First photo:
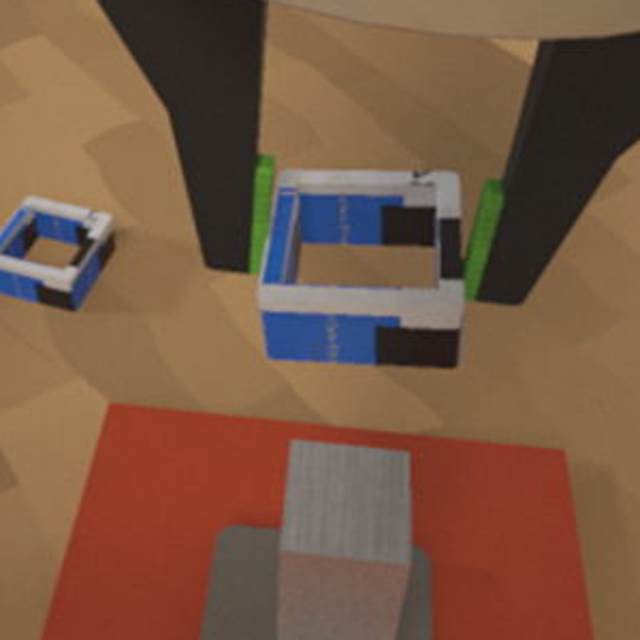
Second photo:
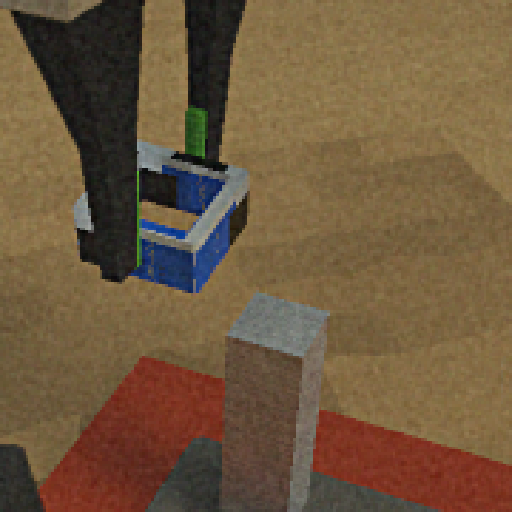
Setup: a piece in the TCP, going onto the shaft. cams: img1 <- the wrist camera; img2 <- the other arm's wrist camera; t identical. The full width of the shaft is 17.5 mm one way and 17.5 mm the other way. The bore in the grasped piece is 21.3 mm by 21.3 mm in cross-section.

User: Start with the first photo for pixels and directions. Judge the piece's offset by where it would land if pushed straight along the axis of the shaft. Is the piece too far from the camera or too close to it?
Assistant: Too far from the camera, by 27 mm.
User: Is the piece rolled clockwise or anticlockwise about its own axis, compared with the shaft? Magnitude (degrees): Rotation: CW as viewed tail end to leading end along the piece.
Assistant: 1 degree clockwise
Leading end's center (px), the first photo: (364, 294)
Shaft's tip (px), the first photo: (347, 498)
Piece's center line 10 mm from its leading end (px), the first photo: (363, 247)
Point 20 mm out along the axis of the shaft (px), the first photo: (357, 413)
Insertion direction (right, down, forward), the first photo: [0.02, 0.76, 0.65]
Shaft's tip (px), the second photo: (278, 323)
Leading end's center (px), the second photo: (165, 240)
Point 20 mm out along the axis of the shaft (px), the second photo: (284, 245)
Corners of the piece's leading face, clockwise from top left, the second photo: (137, 189), (250, 220), (196, 296), (77, 260)
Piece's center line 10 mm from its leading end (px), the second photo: (163, 201)
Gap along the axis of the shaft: 13 mm
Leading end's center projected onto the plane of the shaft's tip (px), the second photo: (166, 290)
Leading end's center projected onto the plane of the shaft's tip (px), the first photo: (358, 349)
